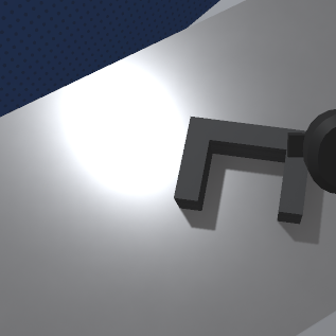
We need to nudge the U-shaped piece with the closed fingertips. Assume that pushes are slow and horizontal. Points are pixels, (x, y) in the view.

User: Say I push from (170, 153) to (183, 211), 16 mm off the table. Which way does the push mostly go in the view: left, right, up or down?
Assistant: down

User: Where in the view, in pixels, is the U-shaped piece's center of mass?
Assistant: (246, 161)

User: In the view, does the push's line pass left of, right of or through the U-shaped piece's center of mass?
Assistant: Left of it

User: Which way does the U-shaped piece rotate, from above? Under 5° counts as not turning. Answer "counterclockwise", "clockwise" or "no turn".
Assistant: counterclockwise
